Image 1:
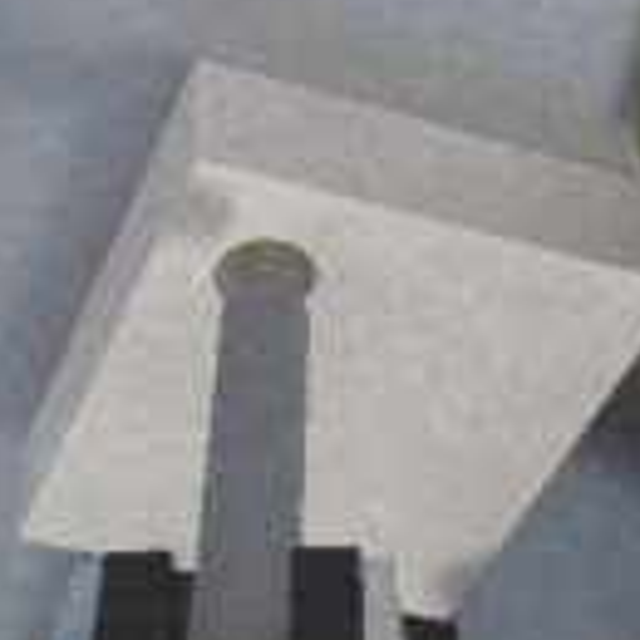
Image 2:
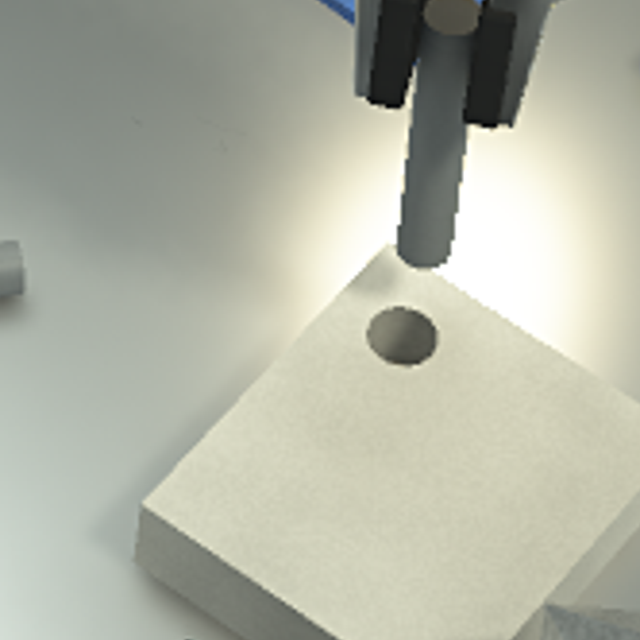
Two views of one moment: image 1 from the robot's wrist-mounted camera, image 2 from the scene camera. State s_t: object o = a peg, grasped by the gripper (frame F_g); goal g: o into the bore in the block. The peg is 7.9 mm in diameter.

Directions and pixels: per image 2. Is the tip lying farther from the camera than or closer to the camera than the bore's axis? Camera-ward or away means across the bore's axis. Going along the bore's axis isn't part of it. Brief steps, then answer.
Image 2: tip at (424, 248), bore at (402, 336)
Image 1: tip at (265, 318), bore at (264, 276)
Let g be the gap along the axis, d the offset away from image 2's camera, and s the offset to the right in image 2
s ≈ 0.3 mm
In image 2 it looks 12.4 mm out along the axis: 0.59 g + 0.81 d = 12.4
In image 1 it looks 3.6 mm out along the axis: 0.71 g - 0.7 d - 0.04 s = 3.6
Solving: g = 11.7 mm, d = 6.8 mm
=> farther

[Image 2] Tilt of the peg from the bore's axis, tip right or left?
right
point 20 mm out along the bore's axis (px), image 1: (270, 443)
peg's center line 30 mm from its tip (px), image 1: (246, 600)
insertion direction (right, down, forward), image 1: [-0.06, -0.59, 0.81]
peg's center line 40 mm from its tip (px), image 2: (450, 40)
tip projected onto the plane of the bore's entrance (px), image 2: (413, 298)
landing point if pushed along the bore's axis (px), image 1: (262, 225)

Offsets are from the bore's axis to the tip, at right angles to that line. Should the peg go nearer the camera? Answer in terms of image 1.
No

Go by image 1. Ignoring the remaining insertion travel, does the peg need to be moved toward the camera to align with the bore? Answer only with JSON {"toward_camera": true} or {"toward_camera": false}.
{"toward_camera": false}
